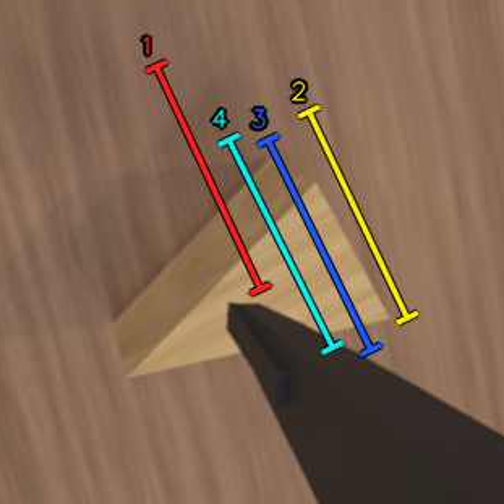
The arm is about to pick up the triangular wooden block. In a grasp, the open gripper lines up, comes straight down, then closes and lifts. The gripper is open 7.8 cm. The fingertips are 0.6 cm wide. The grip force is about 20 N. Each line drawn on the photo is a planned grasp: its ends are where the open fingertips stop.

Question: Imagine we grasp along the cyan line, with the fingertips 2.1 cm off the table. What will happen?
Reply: It's held firmly, and lifts cleanly.
